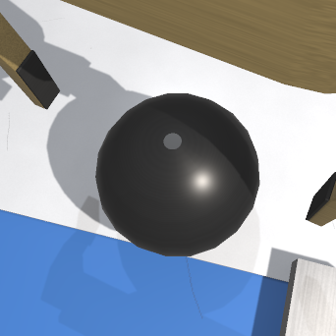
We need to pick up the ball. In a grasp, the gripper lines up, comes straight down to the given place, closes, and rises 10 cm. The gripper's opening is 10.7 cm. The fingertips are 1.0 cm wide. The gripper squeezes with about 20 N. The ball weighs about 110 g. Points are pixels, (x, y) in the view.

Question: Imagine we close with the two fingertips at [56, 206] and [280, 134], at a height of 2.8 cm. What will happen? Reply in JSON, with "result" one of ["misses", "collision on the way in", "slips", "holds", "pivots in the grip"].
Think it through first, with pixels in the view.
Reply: Way in: clear.
The fingers overlap it by 4.2 cm from their tips.
Width at the pads: 6.9 cm
Once gripped, the pads press on it head-on.
Weight: about 110 g
Center of mass: [179, 173], 0.5 cm horizontally from the middle of where it's gripped
The pads can hold that.
Answer: {"result": "holds"}
